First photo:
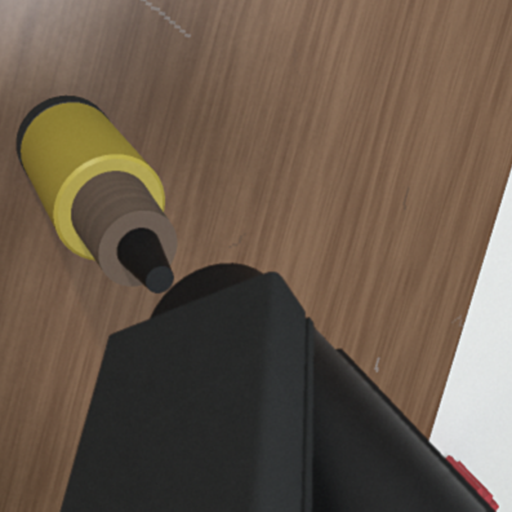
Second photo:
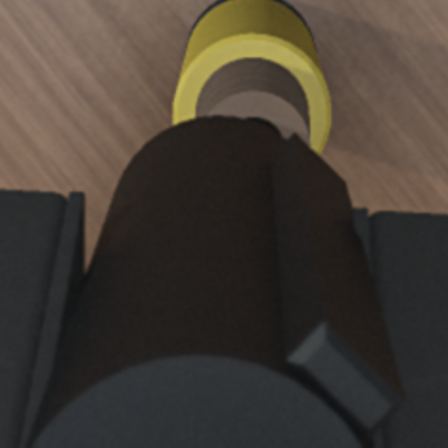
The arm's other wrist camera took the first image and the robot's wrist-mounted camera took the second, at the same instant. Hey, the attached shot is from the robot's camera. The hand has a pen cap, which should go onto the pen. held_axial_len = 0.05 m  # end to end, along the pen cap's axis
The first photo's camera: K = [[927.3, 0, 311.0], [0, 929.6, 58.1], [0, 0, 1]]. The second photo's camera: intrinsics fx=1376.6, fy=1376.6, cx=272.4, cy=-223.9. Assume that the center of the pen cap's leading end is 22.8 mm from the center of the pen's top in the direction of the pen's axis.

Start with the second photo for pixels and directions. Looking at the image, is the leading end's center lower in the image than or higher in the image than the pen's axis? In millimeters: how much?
Higher, 2.2 mm

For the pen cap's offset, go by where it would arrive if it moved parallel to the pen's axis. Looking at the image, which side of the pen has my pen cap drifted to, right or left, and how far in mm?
Left, 3.1 mm

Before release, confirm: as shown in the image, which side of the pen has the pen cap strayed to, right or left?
Left

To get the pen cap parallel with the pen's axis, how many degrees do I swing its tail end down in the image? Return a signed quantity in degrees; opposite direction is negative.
0
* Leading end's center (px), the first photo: [215, 331]
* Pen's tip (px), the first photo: [160, 279]
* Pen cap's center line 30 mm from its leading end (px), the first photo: [329, 489]
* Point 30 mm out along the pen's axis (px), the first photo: [237, 392]
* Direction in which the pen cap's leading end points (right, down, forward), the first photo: [-0.43, -0.21, 0.88]
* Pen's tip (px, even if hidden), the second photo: [254, 176]
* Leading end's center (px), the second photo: [218, 223]
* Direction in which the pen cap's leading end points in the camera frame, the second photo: [-0.02, 0.03, 1.00]
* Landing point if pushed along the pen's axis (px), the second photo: [222, 154]
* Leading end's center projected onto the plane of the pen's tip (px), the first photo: [159, 254]

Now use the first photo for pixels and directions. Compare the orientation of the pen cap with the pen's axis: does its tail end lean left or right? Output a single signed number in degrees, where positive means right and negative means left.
0
